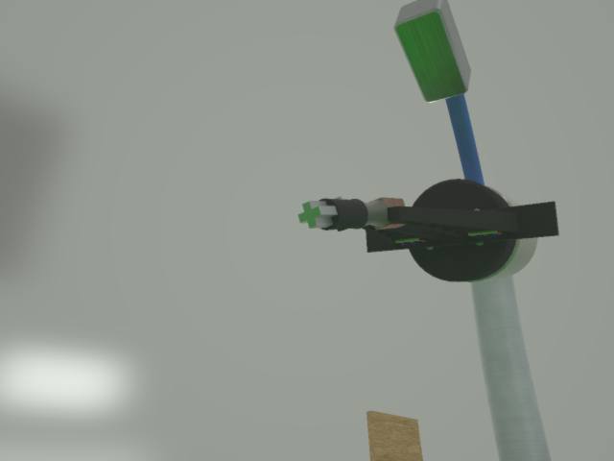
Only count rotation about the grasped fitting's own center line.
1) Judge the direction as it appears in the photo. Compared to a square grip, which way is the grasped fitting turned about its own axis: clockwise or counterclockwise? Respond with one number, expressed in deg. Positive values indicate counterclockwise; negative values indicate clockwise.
12
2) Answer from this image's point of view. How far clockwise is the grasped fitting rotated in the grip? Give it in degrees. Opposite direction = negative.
-12
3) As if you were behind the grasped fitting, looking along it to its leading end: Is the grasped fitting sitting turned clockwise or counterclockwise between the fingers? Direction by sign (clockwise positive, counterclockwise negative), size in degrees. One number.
12
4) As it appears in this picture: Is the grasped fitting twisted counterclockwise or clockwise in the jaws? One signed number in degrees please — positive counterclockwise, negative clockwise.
12
